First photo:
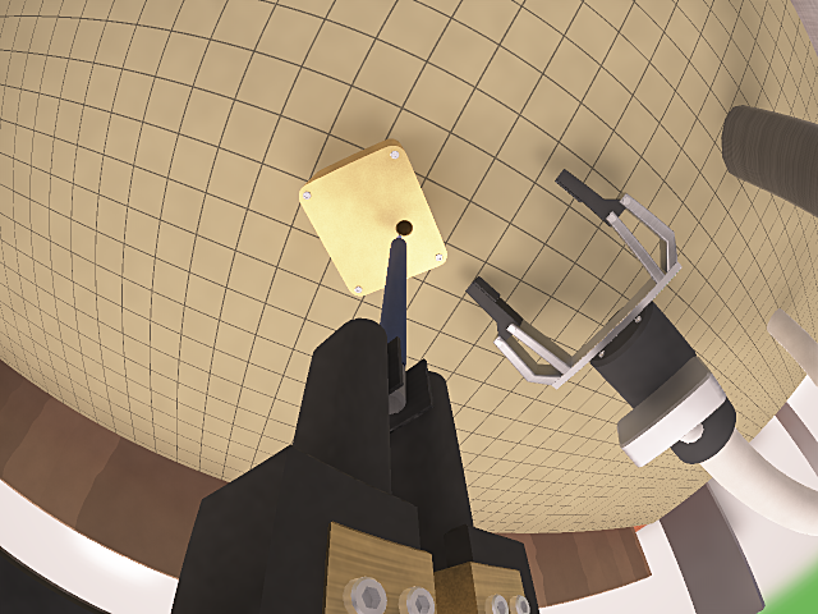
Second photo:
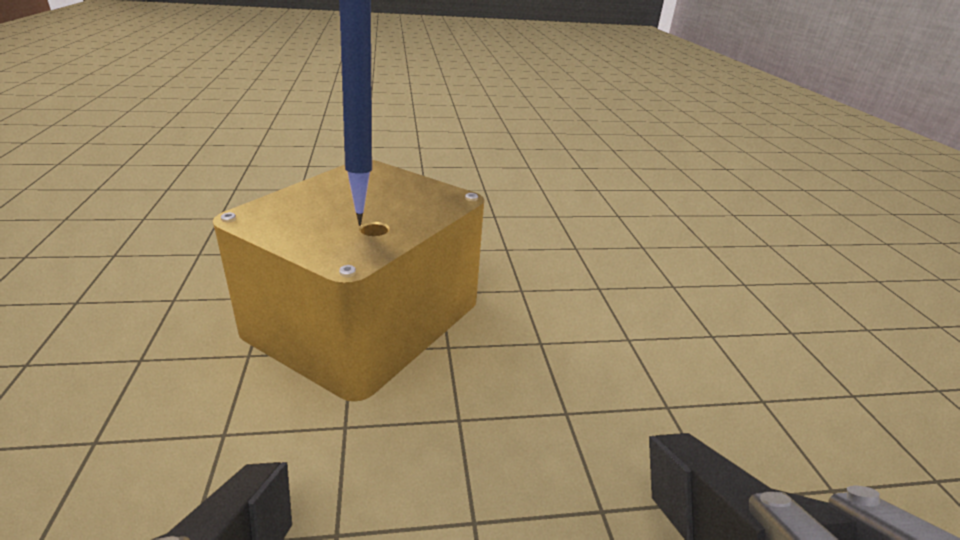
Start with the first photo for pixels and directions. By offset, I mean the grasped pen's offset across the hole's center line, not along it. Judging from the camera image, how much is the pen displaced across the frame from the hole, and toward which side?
3.3 mm toward the left
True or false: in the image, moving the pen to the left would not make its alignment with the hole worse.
False
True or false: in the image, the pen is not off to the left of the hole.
False
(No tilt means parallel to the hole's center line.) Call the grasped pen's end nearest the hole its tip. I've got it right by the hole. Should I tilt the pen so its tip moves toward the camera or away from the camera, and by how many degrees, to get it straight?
Tip toward the camera, 4°
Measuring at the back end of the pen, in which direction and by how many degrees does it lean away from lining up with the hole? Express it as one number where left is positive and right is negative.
+3°
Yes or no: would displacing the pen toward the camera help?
Yes
